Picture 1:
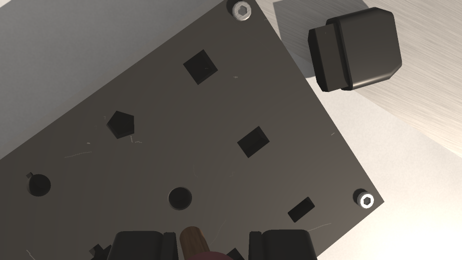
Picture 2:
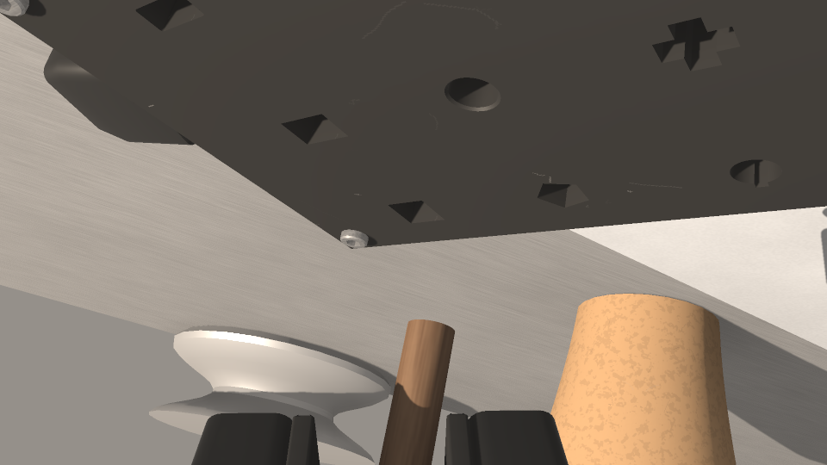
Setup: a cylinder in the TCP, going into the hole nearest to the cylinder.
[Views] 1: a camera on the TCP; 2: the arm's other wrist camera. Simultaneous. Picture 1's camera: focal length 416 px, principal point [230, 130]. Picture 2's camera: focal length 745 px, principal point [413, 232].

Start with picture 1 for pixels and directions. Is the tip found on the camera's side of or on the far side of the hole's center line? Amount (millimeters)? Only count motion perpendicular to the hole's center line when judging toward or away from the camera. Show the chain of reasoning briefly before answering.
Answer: Picture 1: tip at [191, 237], hole at [179, 198]
Picture 2: tip at [431, 327], hole at [472, 95]
Let g be the gap along the axis, d the offset away from picture 1's camera, and s the offset to the right in picture 1
s ≈ -0.5 mm
In picture 1 it looks 9.3 mm out along the axis: 0.3 g + 0.95 d + 0.01 s = 9.3
In picture 2 it looks 26.5 mm out along the axis: 0.83 g - 0.53 d + 0.18 s = 26.5
Solving: g = 31.9 mm, d = -0.3 mm
=> 0.3 mm to the camera's side
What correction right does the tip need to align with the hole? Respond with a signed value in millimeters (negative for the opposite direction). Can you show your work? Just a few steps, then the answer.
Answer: Tip at [191, 237], hole at [179, 198]
Gap along the axis ≈ 32.0 mm
Pushed straight in, it lands at [177, 198]
Its miss has a component of 1.7 px left
Scale that way ≈ 3.35 px/mm
Offset = 1.7 / 3.35 = 0.5 mm
=> 0.5
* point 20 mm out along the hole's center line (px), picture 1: [187, 220]
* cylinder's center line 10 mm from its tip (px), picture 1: [197, 256]
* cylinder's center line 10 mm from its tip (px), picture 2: [414, 414]
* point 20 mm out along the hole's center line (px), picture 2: [445, 232]
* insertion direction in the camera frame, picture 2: [0.19, -0.90, 0.39]
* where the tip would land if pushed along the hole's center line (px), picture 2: [476, 96]
